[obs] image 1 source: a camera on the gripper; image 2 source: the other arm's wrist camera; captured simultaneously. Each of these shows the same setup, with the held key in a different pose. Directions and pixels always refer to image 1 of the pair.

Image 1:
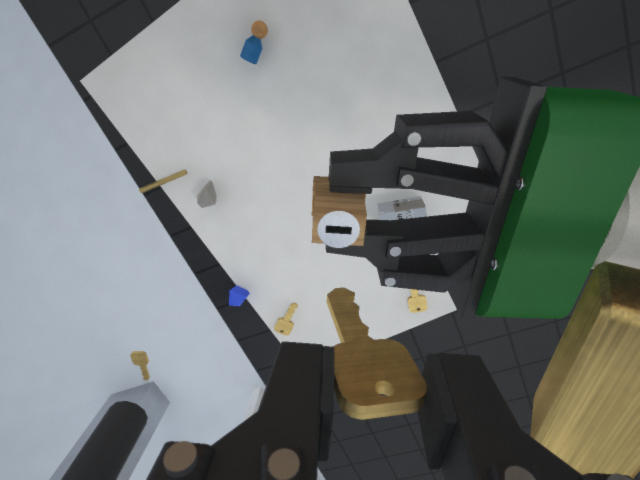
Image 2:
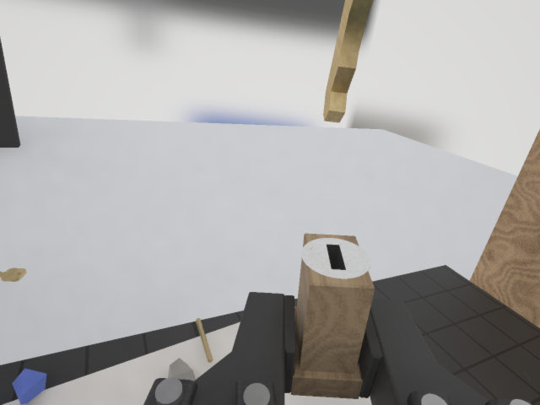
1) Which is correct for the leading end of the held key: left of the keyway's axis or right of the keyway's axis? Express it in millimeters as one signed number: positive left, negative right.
0
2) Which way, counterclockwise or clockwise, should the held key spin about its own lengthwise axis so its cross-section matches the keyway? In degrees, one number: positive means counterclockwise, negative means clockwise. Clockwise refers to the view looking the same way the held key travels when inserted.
1
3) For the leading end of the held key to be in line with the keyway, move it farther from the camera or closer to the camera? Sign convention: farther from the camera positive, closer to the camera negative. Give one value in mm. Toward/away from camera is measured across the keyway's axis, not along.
-5
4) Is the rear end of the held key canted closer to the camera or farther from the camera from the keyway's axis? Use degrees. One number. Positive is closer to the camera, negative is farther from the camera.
3

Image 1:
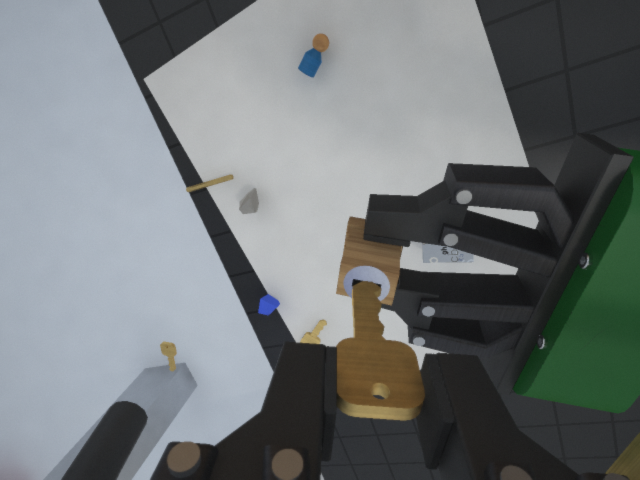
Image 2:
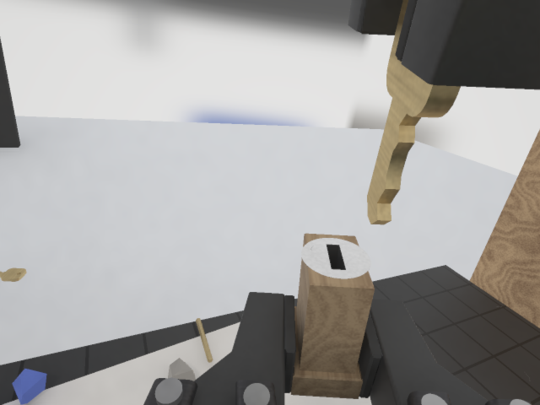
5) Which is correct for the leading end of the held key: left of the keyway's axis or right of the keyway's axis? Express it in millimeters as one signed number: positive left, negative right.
0
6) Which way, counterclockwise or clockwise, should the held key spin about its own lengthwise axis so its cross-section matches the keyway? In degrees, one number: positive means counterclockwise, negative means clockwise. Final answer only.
-2
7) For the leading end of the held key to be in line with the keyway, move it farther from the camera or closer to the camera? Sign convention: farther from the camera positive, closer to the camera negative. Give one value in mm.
7

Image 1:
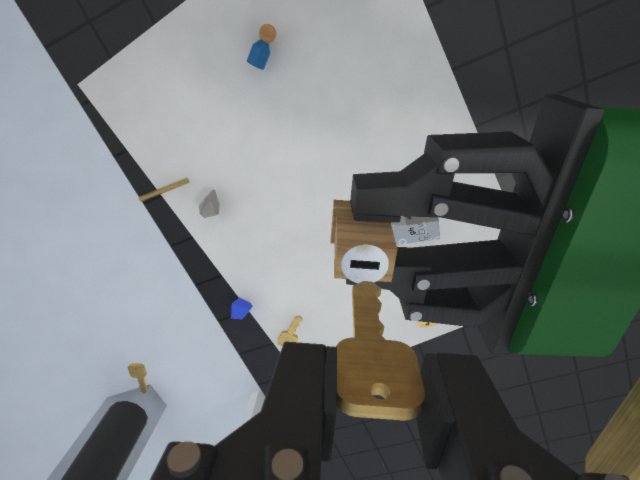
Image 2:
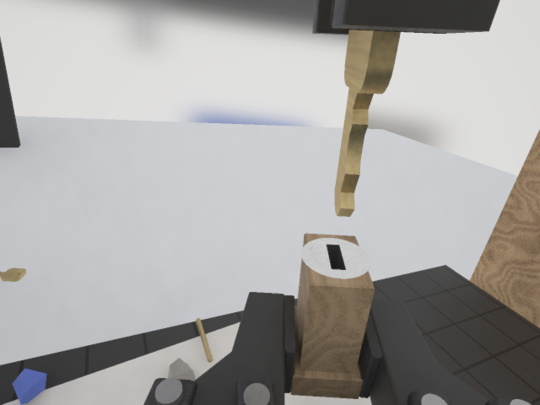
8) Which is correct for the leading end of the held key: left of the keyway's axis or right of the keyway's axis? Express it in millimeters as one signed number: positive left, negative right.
0
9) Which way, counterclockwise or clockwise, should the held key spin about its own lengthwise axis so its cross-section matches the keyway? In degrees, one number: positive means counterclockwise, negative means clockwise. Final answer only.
0
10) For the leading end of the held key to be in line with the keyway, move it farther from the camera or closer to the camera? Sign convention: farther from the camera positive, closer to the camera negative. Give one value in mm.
0
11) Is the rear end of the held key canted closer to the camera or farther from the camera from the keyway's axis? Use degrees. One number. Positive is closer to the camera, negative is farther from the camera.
0

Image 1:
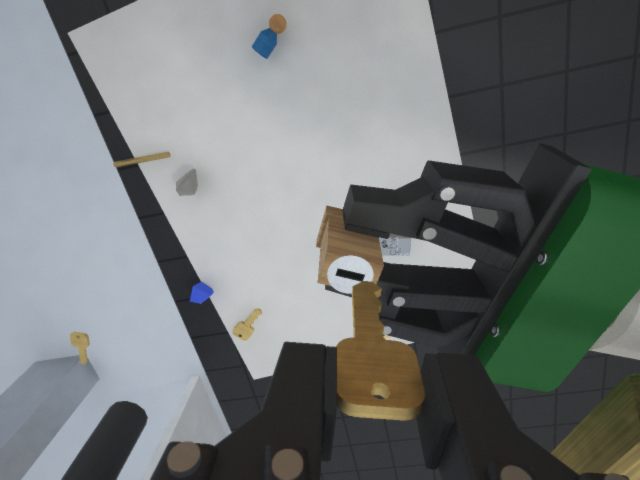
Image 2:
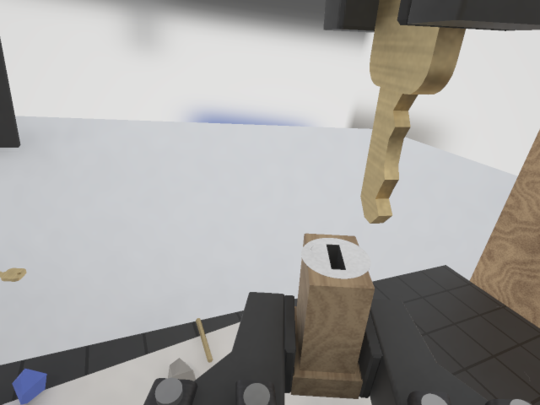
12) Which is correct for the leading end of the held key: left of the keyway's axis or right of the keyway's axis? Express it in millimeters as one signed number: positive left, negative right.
-5
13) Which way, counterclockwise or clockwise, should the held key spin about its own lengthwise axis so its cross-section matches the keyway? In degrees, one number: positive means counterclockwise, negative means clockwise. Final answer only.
-11
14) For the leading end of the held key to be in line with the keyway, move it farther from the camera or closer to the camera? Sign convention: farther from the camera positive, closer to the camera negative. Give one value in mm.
4
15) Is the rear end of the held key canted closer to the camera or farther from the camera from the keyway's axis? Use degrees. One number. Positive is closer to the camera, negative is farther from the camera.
0
